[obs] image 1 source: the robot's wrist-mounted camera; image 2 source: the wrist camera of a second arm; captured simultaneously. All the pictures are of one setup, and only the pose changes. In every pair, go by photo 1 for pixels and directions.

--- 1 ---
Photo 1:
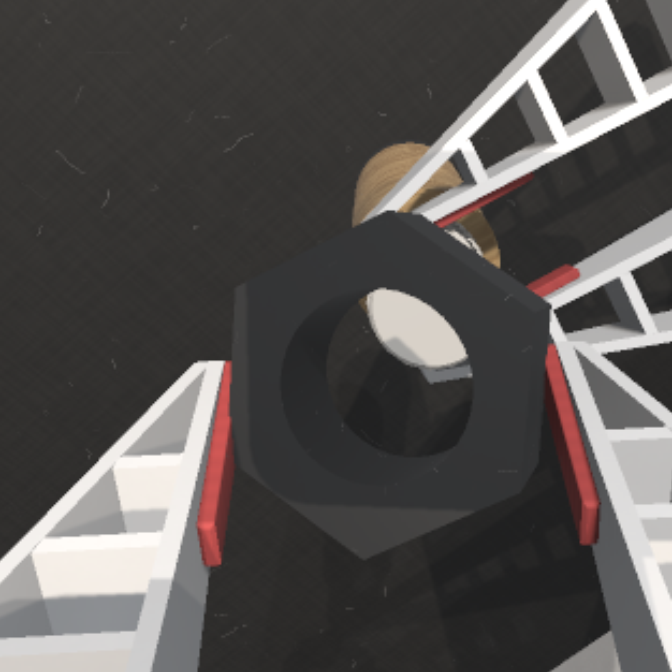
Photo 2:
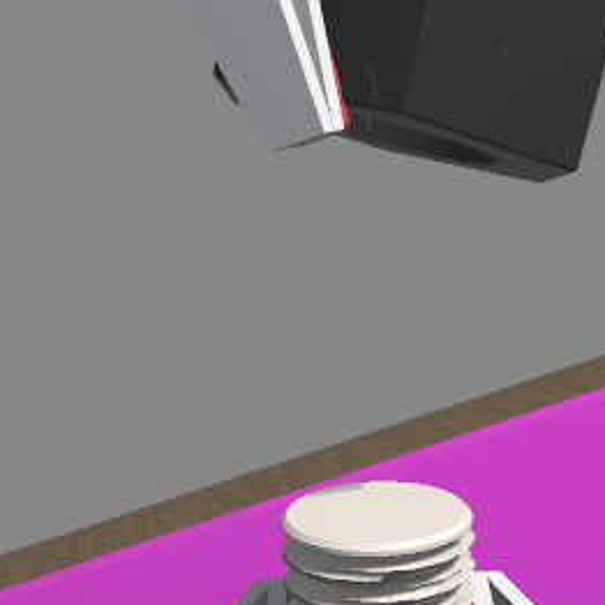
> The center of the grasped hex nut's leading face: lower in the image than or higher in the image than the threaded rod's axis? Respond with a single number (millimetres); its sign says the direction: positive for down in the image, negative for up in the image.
-1
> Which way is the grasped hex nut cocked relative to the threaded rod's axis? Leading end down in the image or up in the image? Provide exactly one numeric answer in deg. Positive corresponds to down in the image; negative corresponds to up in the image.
10
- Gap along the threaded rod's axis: 35 mm

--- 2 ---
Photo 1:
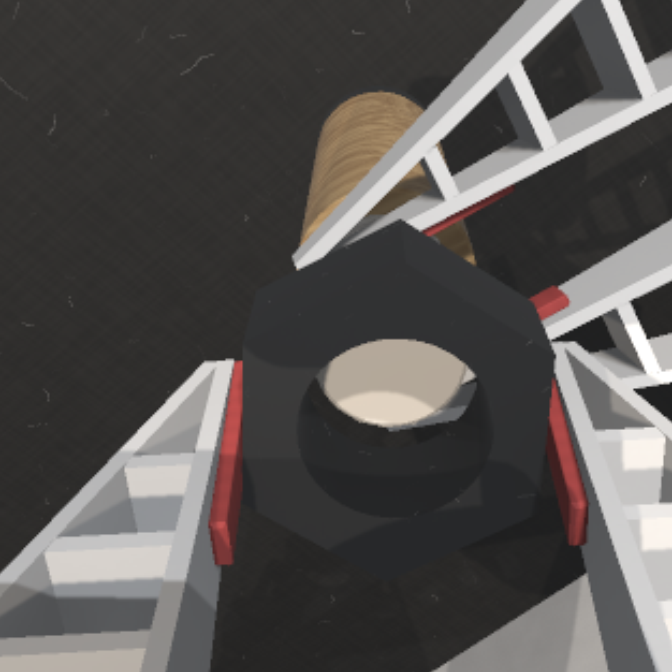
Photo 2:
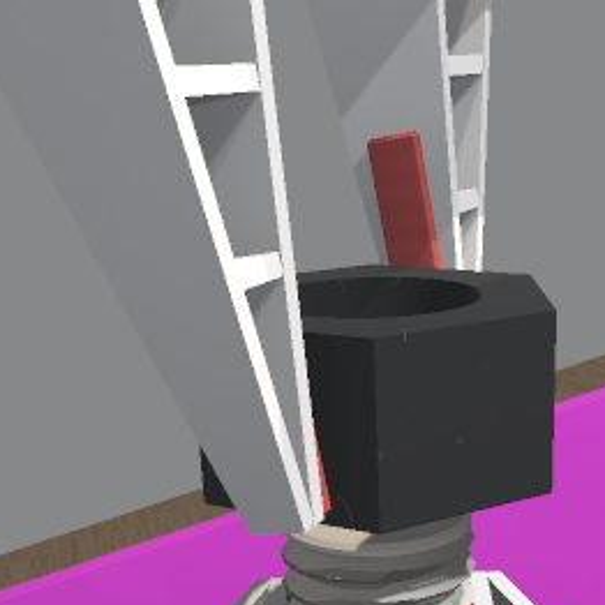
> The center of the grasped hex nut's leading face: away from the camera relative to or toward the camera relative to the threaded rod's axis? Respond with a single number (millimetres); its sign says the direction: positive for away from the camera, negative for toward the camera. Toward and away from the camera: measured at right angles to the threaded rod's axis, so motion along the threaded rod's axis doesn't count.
0
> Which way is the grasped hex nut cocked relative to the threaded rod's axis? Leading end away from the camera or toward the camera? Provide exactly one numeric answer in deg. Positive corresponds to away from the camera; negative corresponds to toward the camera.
0
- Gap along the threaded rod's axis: 5 mm

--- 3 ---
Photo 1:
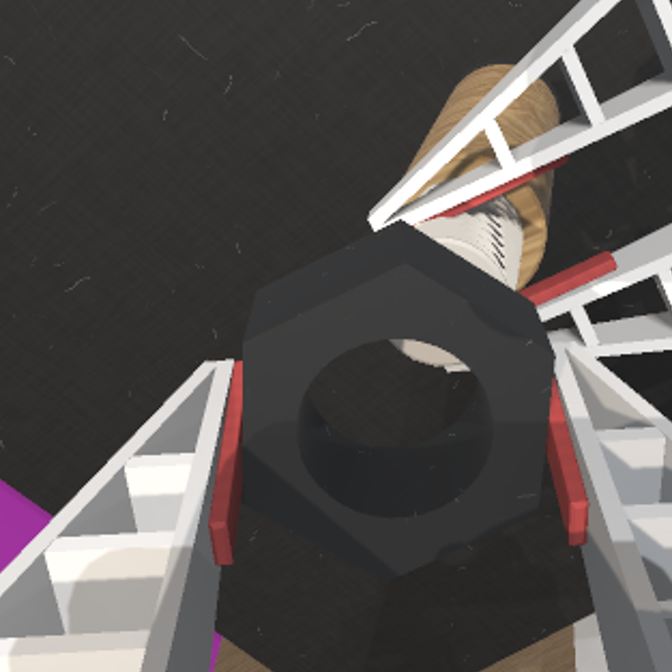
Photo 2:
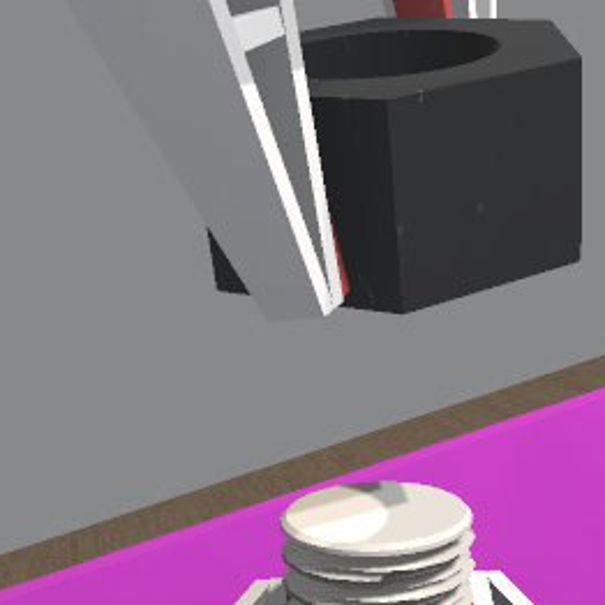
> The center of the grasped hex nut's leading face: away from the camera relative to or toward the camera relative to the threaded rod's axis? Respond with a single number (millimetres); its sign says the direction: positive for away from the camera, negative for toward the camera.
-1
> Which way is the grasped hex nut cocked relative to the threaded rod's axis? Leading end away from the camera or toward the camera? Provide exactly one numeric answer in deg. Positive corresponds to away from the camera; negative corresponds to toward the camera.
5
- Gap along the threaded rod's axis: 26 mm

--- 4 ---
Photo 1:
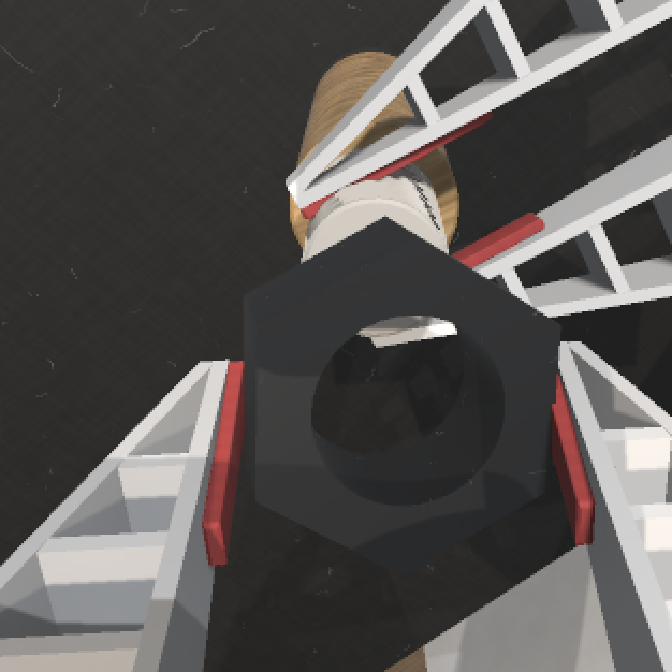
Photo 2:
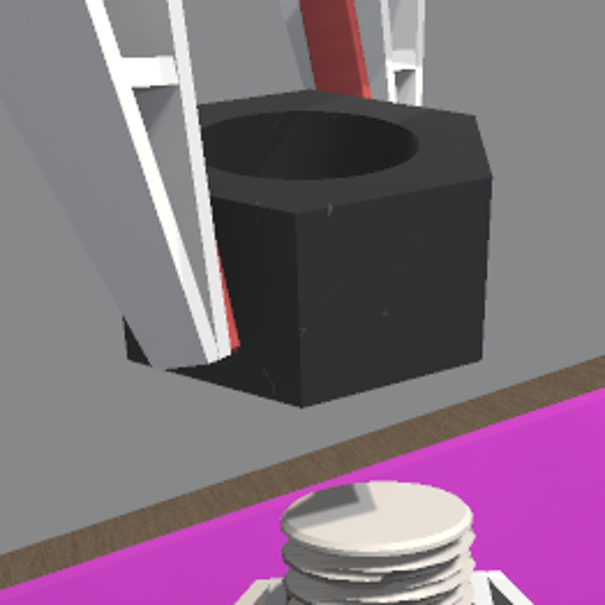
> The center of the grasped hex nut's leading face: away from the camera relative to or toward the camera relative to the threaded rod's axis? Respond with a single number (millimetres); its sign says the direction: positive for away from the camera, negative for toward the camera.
7
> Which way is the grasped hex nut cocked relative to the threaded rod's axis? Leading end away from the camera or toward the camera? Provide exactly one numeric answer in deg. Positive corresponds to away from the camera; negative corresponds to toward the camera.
7
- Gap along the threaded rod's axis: 19 mm

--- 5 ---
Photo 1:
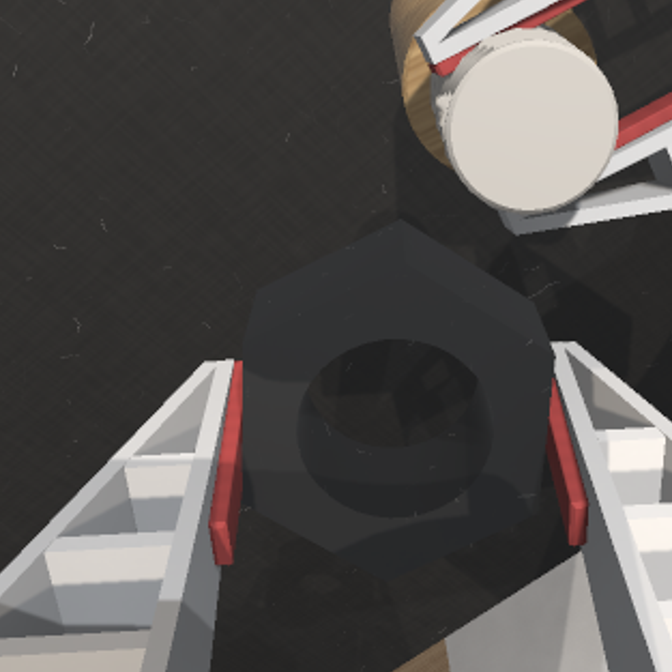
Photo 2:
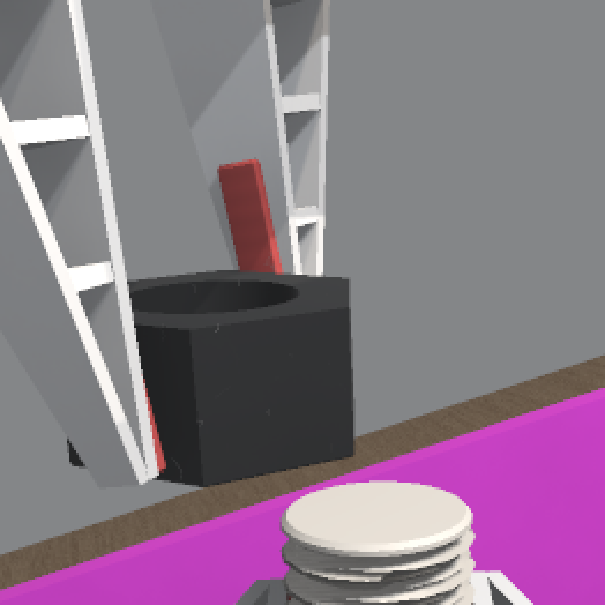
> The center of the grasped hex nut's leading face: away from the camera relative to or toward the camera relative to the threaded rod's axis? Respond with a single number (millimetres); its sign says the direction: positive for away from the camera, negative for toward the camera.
23
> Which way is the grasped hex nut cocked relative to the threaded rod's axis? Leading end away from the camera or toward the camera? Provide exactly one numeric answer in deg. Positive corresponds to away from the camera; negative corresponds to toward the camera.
0
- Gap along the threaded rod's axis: 0 mm

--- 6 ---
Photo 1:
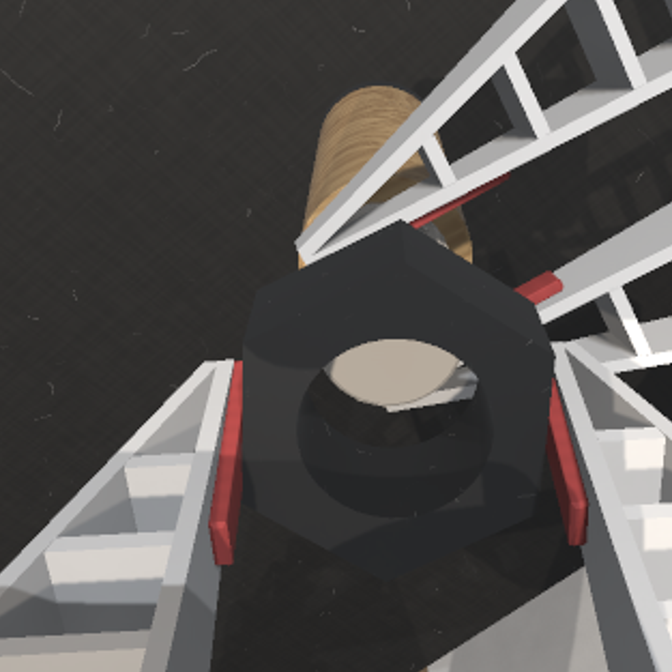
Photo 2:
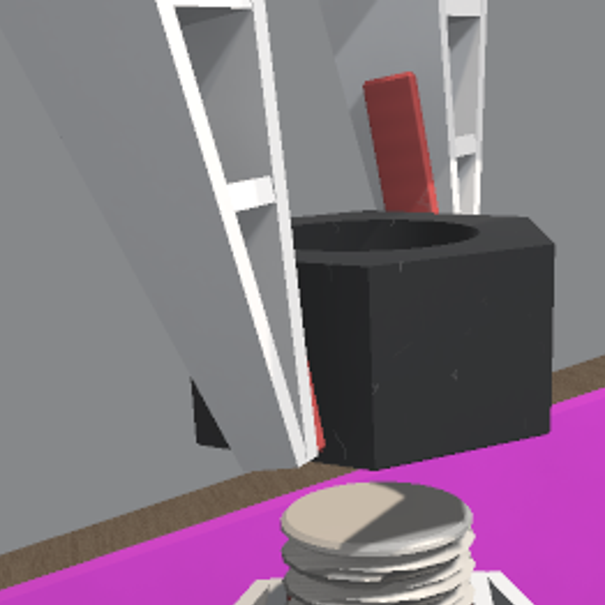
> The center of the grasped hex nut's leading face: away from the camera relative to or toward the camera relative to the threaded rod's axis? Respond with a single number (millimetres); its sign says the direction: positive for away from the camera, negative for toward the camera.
0
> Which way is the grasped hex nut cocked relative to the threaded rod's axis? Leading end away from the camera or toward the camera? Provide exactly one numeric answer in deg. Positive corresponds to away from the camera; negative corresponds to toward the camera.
0
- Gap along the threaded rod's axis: 10 mm
